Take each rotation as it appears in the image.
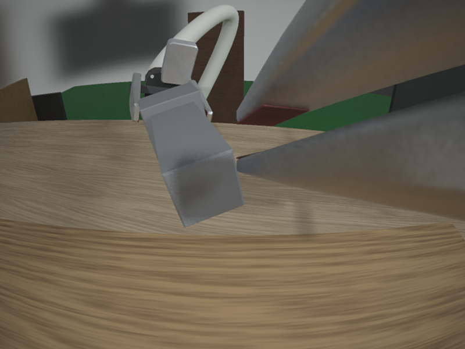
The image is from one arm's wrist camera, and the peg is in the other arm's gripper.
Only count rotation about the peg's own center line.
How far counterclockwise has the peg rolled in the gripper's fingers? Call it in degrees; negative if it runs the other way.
26
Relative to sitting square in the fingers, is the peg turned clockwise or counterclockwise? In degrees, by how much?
counterclockwise, 26°
